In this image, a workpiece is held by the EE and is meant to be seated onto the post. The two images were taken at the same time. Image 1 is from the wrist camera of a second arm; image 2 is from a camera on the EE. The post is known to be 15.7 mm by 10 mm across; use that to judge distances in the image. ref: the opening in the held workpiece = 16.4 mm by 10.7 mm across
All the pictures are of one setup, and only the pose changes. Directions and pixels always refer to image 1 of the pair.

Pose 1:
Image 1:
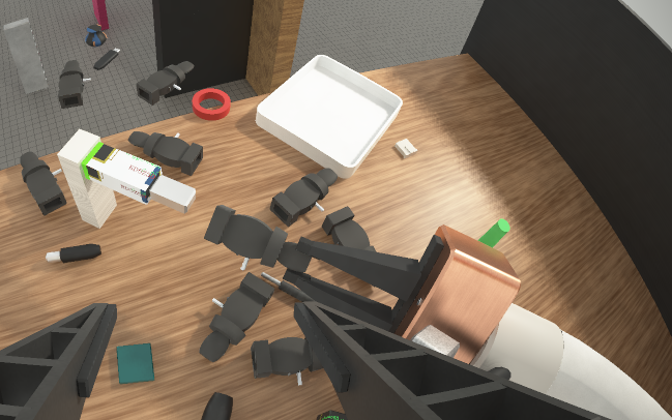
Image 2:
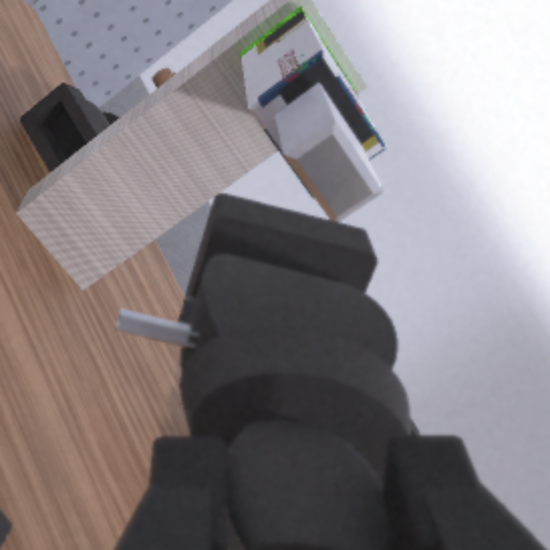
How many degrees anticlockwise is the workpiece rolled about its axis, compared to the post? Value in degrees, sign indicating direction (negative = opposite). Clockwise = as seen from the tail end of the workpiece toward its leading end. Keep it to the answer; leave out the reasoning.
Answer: 38
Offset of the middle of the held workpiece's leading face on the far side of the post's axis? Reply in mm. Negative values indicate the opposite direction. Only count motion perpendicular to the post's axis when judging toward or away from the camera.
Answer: 12.7
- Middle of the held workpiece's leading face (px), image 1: x=213, y=221
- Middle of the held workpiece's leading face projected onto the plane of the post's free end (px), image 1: x=192, y=212

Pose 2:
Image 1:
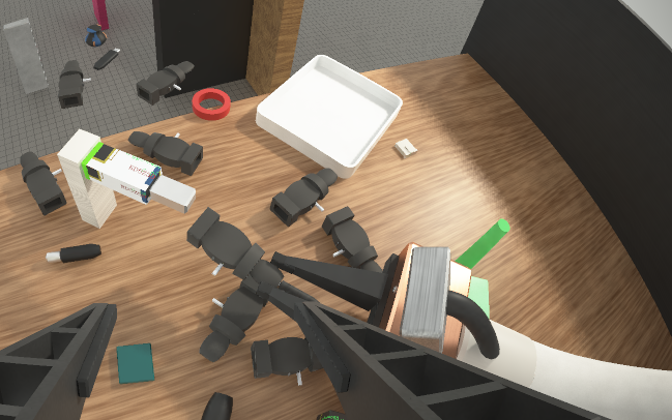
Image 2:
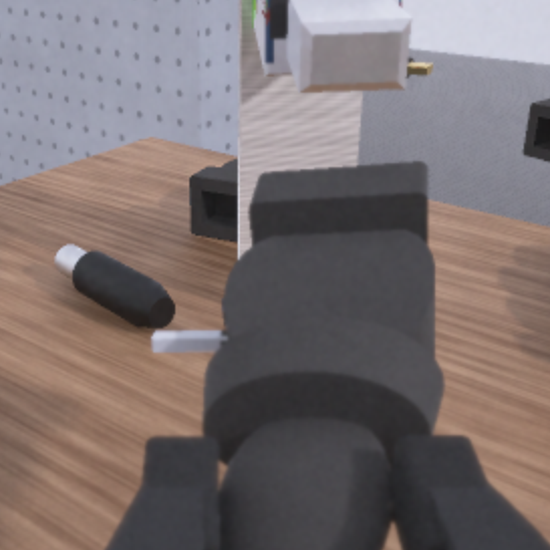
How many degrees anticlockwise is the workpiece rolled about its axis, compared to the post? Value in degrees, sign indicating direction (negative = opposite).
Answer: 7
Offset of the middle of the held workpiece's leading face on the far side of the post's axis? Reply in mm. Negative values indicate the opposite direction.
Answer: 20.1
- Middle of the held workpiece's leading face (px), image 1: x=197, y=223
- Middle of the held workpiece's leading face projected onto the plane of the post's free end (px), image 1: x=191, y=221

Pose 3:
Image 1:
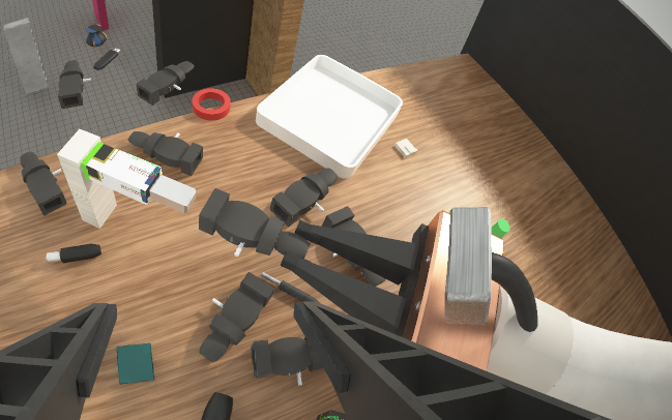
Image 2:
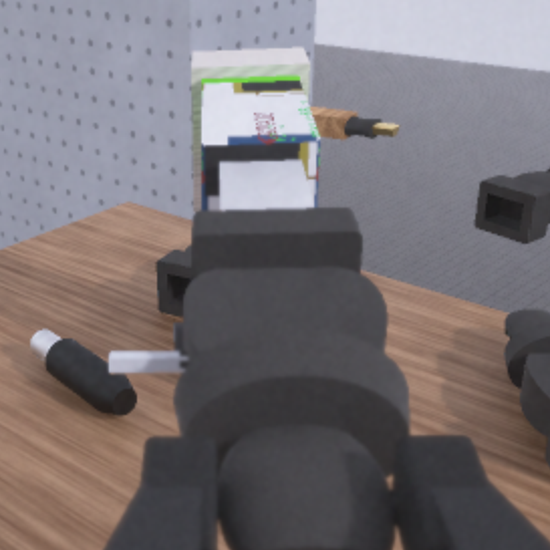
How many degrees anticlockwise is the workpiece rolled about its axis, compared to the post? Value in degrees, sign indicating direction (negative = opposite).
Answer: 0
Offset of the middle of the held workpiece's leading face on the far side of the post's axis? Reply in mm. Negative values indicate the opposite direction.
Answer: 0.0
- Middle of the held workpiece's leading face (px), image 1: x=206, y=208
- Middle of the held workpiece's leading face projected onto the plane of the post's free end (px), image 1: x=191, y=202
